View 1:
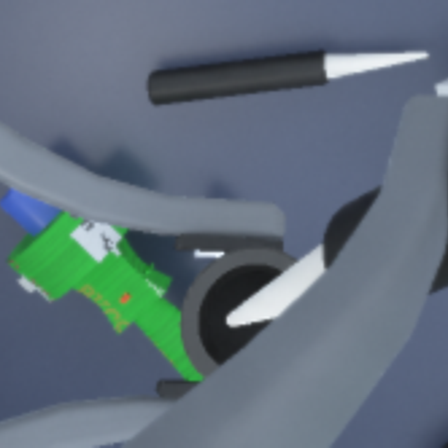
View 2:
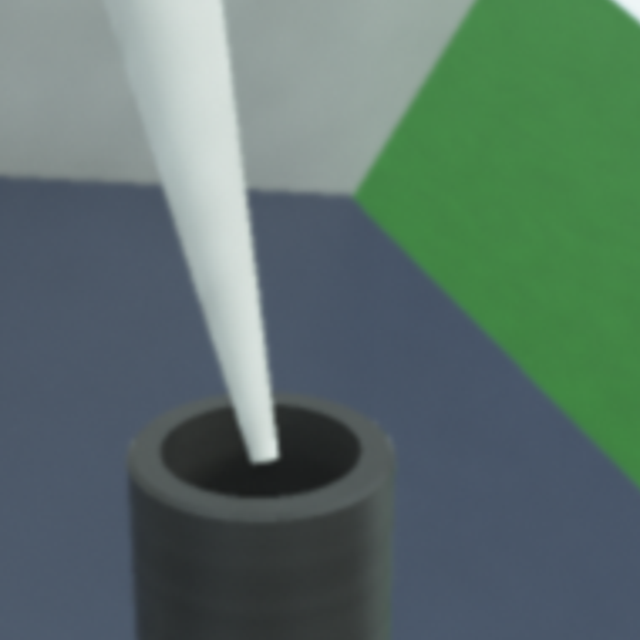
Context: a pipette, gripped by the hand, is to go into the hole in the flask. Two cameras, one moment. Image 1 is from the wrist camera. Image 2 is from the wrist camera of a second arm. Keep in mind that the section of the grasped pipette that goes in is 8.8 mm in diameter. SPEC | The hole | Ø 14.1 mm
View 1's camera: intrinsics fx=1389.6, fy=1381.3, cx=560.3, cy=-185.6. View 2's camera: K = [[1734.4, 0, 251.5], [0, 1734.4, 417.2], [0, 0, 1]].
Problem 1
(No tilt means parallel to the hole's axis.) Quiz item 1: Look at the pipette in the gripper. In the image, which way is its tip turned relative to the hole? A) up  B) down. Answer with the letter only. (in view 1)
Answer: B
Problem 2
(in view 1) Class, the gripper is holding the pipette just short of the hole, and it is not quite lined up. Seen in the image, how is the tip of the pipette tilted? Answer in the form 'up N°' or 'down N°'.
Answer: down 11°
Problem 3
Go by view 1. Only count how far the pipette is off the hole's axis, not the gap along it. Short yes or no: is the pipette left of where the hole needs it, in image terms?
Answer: Yes
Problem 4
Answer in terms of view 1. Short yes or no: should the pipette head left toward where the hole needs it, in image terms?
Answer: No
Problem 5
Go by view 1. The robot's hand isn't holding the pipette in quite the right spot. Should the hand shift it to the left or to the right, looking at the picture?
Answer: It should shift it to the right.
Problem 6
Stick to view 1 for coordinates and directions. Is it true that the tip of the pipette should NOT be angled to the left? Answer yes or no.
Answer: yes
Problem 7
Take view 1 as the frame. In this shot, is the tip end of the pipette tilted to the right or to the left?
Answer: It's tilted to the left.
